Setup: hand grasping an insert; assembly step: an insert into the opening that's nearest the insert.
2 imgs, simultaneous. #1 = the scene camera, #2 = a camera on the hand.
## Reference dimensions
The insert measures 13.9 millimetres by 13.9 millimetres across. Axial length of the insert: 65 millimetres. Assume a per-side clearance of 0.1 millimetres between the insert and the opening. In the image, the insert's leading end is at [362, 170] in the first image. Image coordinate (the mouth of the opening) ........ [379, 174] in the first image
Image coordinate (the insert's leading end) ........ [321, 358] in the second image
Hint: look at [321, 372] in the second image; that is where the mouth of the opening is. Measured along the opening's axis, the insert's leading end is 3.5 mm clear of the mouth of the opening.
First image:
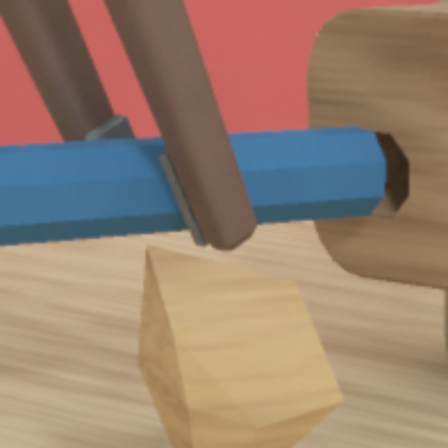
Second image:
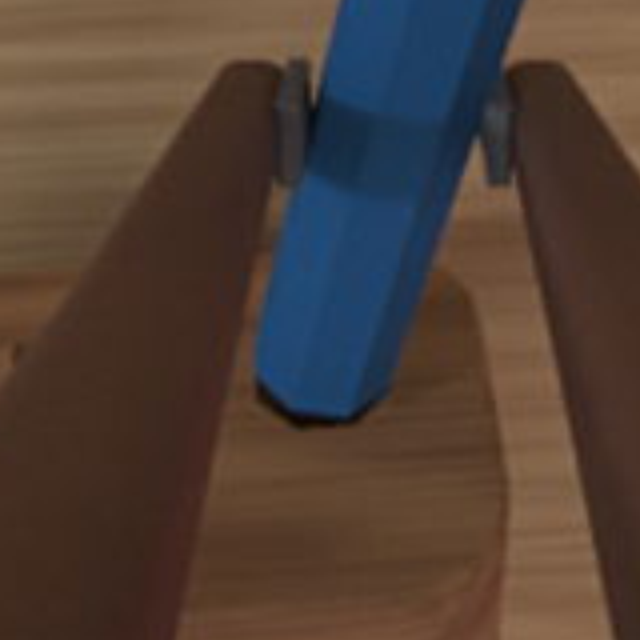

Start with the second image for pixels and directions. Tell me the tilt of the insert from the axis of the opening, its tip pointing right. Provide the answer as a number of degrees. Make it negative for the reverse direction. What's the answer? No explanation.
-13
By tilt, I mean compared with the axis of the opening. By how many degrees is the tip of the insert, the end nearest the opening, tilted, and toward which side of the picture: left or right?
13° to the left
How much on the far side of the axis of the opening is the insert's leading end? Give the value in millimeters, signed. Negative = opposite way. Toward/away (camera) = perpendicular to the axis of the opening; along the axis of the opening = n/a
-1.0
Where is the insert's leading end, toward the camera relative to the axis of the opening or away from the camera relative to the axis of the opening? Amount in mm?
1.0 mm toward
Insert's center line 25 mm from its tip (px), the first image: [222, 180]
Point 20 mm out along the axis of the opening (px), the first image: [286, 187]
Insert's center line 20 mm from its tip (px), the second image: [360, 229]
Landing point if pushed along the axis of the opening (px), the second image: [322, 379]
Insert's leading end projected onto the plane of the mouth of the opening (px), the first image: [378, 168]
